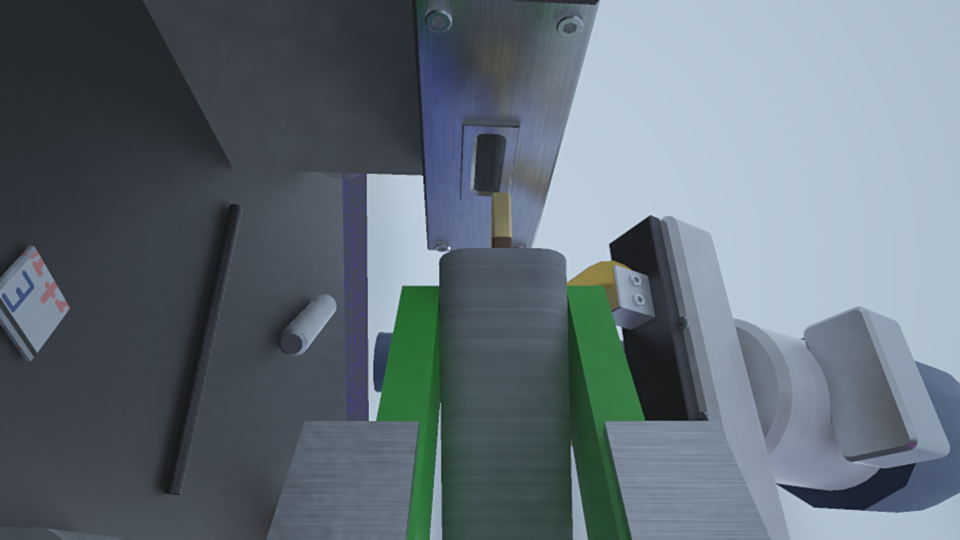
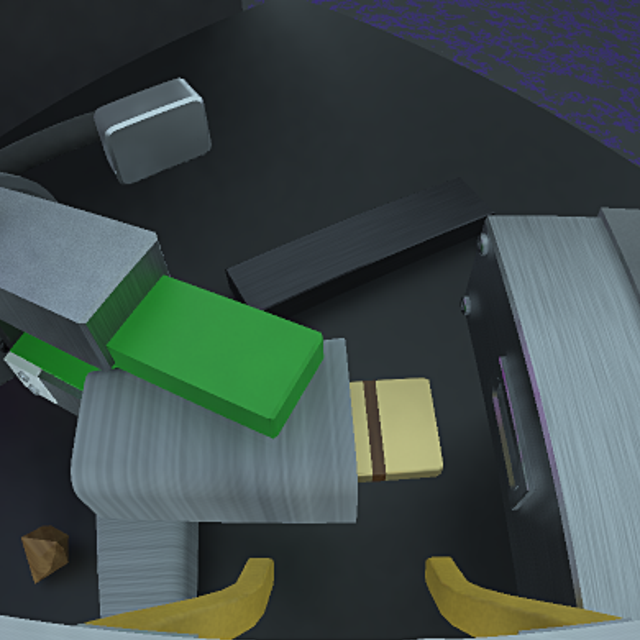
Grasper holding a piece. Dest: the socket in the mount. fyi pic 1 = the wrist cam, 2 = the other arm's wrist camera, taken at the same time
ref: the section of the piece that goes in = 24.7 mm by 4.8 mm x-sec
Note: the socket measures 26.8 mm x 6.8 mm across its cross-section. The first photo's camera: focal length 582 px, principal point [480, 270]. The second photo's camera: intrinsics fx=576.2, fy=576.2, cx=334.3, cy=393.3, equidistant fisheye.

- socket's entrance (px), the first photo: [487, 167]
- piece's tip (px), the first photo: [499, 217]
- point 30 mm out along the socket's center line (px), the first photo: [487, 261]
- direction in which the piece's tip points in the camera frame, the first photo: [0.00, -0.89, 0.45]
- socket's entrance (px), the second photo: [505, 433]
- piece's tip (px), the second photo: [434, 425]
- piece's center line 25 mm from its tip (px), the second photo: [328, 432]
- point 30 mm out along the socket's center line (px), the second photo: [384, 442]
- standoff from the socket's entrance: 18.0 mm
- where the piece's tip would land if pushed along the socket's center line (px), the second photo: [507, 419]
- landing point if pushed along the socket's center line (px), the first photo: [498, 162]

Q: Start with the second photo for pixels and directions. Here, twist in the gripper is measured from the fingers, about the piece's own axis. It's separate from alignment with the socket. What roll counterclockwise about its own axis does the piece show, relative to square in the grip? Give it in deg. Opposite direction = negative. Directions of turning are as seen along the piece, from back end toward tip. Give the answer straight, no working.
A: 0

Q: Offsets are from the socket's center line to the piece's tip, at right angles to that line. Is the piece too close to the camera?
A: Yes.

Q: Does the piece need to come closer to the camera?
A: No.

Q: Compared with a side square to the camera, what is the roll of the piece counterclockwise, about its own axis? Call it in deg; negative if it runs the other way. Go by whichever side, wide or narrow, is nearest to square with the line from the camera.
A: 27
